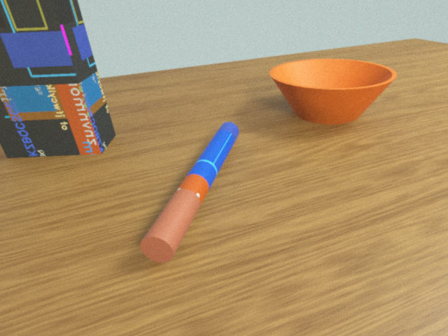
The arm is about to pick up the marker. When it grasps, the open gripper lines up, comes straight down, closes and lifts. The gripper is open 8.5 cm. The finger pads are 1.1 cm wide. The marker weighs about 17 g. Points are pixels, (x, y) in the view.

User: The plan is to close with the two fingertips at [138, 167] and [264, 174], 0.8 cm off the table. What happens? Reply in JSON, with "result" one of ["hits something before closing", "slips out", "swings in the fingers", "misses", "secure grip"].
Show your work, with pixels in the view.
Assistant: Way in: clear.
The fingers overlap it by 0.8 cm from their tips.
Width at the pads: 1.5 cm
Once gripped, the pads press on it about 5° from head-on.
Weight: about 17 g
Center of mass: [202, 174], 0.4 cm horizontally from the middle of where it's gripped
The pads can hold that.
Answer: {"result": "secure grip"}
